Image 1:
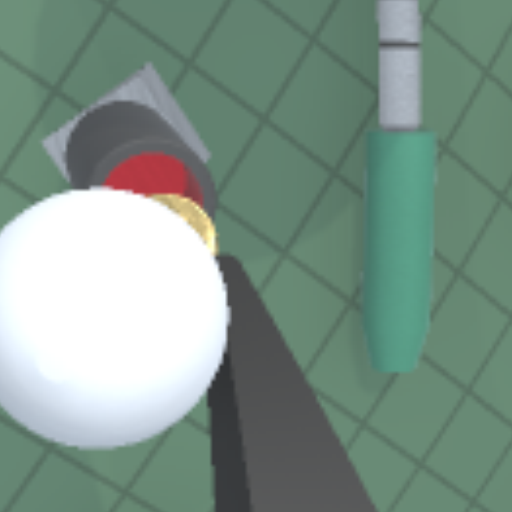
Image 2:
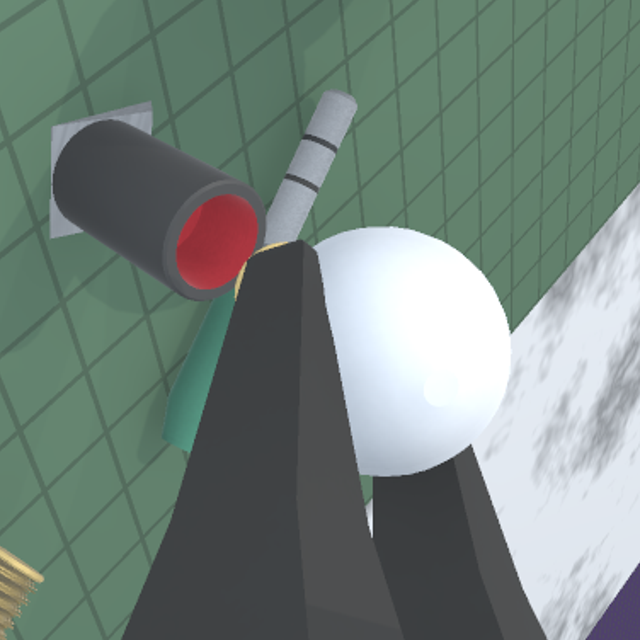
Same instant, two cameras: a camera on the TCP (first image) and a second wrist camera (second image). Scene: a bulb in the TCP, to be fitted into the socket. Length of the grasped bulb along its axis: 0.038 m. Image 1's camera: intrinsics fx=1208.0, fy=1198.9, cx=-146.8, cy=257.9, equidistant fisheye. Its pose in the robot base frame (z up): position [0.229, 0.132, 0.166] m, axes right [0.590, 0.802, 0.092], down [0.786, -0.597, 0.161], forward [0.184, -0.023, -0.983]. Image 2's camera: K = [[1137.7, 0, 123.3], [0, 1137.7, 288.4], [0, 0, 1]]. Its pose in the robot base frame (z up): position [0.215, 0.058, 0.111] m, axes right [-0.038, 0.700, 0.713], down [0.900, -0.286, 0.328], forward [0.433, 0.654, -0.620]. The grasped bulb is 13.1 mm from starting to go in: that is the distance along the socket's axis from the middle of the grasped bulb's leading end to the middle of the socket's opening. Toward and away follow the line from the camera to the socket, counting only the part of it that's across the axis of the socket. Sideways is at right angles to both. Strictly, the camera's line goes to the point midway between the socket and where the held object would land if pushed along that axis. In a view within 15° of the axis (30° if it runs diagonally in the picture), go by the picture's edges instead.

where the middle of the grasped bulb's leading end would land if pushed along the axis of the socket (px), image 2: [213, 249]
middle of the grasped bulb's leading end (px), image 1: [167, 243]
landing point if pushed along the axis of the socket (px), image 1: [150, 213]
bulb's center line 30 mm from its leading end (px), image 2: [398, 361]
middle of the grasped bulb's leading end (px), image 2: [280, 289]
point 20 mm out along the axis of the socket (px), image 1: [179, 251]
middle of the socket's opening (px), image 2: [217, 242]
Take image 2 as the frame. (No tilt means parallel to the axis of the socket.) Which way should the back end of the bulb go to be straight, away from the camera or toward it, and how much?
Away from the camera, 23 degrees.
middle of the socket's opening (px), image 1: [151, 204]
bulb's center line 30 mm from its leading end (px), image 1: [85, 331]
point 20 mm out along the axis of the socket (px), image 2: [324, 305]
